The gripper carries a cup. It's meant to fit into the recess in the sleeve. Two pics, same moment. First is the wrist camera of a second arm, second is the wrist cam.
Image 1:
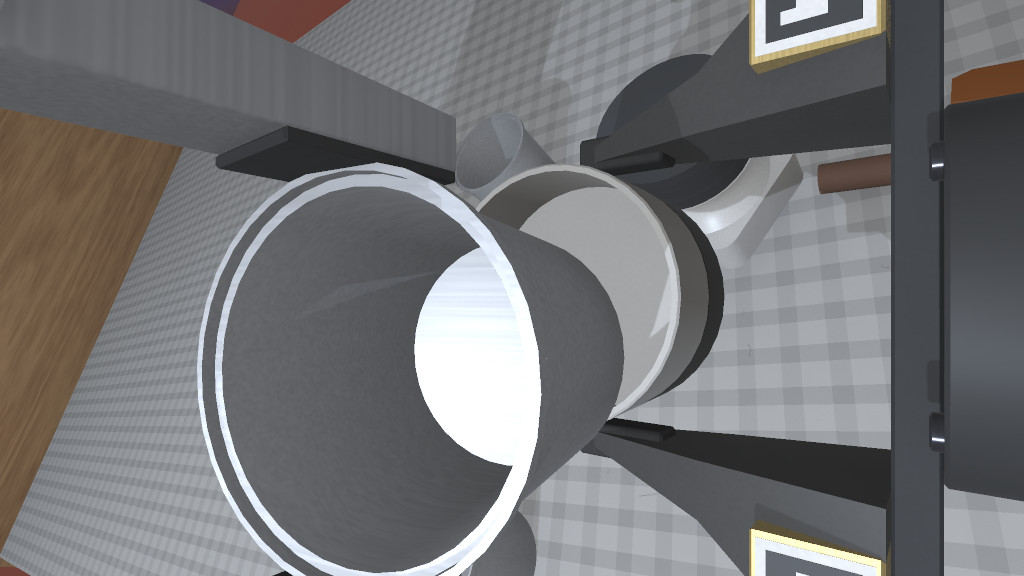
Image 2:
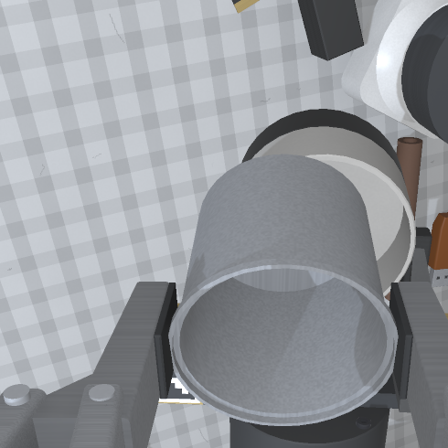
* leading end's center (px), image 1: [509, 352]
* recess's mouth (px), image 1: [546, 296]
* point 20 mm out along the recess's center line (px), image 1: [488, 296]
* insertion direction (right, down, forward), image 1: [0.55, 0.00, 0.84]
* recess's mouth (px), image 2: [321, 243]
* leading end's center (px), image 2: [283, 228]
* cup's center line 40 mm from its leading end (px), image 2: [283, 331]
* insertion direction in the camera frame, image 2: [0.02, -0.59, 0.81]
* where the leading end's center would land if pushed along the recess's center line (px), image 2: [283, 221]
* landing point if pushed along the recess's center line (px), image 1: [519, 350]

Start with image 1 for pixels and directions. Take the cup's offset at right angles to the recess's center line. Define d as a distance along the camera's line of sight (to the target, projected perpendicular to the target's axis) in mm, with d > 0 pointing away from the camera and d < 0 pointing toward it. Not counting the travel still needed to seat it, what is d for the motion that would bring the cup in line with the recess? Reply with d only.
-7.4

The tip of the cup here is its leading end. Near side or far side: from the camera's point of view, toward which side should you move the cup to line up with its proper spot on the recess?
Near side

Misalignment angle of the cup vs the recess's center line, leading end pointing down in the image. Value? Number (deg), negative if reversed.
1

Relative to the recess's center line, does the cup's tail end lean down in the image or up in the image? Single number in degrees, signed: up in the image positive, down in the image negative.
1

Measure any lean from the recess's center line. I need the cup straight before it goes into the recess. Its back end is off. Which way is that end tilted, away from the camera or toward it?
Toward the camera.

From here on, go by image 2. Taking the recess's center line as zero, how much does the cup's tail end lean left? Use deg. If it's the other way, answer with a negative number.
-1

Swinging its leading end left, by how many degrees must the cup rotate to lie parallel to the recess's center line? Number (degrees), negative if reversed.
-1
